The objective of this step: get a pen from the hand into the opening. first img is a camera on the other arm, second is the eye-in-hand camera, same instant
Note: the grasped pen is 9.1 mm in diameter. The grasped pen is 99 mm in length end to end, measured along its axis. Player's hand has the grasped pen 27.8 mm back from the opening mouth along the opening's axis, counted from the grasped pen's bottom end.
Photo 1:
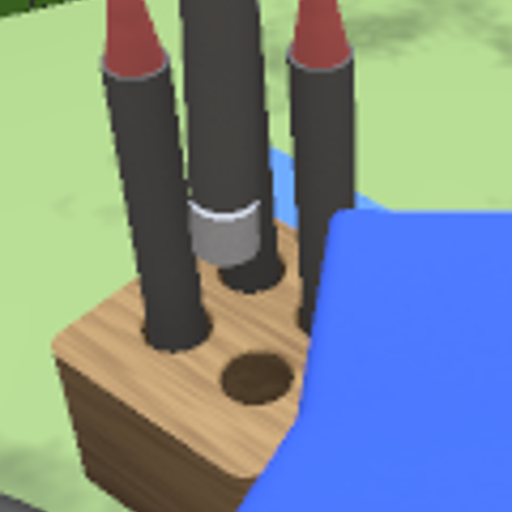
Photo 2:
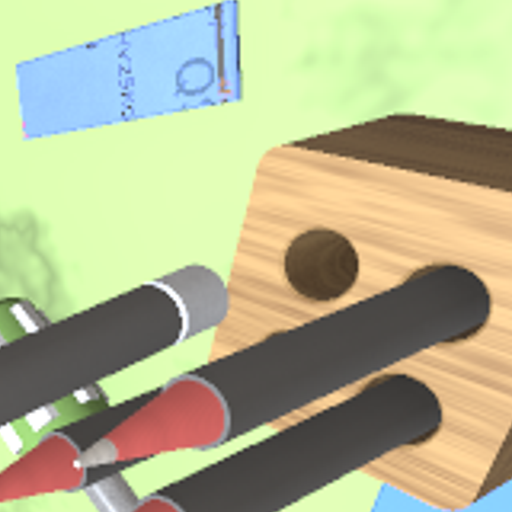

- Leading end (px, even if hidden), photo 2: (204, 294)
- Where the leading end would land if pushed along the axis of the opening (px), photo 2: (327, 249)
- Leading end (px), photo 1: (225, 250)
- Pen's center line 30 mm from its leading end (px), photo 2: (38, 369)
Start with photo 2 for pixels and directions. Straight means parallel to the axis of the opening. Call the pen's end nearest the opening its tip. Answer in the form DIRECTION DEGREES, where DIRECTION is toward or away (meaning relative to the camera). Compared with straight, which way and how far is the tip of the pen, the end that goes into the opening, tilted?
toward 3
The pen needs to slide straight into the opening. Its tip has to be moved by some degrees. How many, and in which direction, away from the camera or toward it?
3 degrees, away from the camera.
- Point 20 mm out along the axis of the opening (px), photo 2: (231, 297)
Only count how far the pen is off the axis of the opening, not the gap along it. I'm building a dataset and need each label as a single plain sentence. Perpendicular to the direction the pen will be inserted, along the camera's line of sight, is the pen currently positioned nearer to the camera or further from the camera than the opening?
It is positioned nearer to the camera.
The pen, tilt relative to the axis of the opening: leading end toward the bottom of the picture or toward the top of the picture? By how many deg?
Up, 3°
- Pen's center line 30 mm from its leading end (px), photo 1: (220, 60)
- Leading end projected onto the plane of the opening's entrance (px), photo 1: (240, 384)
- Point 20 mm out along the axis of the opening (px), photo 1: (247, 282)
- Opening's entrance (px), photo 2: (317, 265)
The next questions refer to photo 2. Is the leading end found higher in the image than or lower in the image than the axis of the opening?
Higher
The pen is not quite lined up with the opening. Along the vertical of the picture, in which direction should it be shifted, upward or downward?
Downward
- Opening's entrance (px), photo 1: (256, 376)
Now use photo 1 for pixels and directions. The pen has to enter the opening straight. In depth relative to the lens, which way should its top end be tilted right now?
Toward the lens
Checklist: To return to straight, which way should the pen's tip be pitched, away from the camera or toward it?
The tip should be pitched 3° away from the camera.
